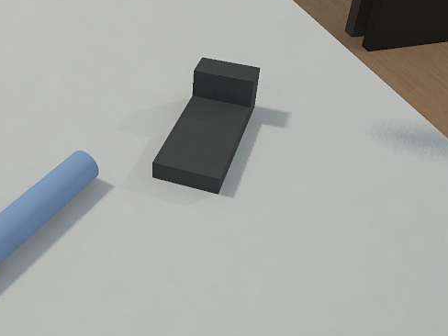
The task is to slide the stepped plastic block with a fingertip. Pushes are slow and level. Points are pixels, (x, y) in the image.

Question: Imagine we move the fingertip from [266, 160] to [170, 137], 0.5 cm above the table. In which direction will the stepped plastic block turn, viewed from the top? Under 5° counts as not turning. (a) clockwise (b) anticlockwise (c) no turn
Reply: a
